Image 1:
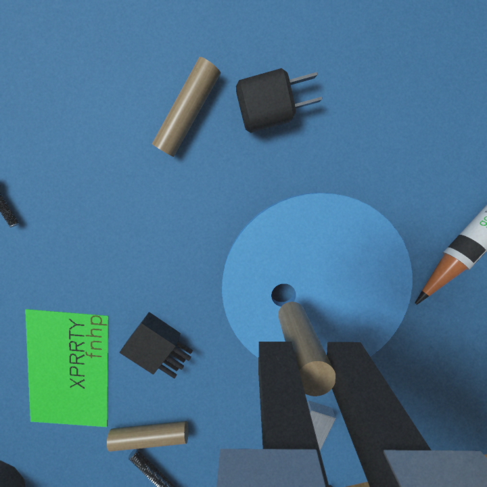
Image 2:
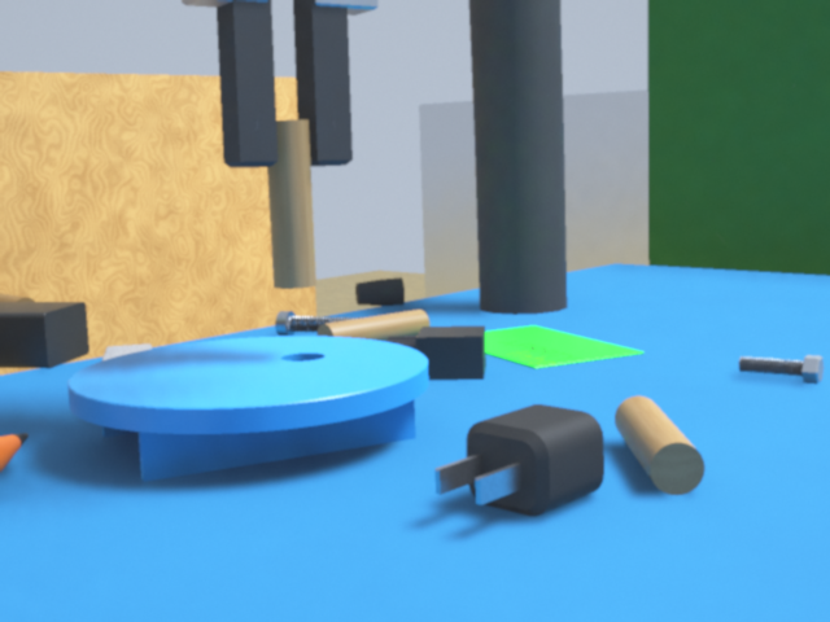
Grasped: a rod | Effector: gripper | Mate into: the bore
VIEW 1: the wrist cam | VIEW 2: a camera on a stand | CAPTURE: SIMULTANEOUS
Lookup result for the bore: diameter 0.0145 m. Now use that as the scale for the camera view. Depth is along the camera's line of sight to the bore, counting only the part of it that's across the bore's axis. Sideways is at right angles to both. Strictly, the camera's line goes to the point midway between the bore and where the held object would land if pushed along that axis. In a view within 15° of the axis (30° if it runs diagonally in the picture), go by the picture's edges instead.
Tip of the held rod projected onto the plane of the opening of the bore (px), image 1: (285, 297)
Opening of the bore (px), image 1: (283, 295)
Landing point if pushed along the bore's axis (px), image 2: (298, 356)

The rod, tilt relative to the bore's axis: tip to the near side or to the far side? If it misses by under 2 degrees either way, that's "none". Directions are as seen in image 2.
none
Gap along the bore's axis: 24 mm
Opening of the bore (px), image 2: (303, 357)
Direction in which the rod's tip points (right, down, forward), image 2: [0.04, 0.99, 0.15]
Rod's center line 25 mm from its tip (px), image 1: (300, 338)

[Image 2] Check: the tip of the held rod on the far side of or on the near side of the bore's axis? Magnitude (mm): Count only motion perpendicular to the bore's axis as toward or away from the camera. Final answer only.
1 mm to the far side
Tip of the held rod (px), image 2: (295, 285)
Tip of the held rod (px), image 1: (291, 314)
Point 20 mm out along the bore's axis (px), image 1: (288, 309)

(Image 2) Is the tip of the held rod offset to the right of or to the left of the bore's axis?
Left
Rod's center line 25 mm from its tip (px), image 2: (291, 209)

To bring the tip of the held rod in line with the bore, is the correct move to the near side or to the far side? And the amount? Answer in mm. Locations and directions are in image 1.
2 mm to the near side

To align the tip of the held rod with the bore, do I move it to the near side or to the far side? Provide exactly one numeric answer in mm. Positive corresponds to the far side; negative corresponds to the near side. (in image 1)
-2

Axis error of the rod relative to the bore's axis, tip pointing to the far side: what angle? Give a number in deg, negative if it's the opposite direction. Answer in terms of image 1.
-0.2
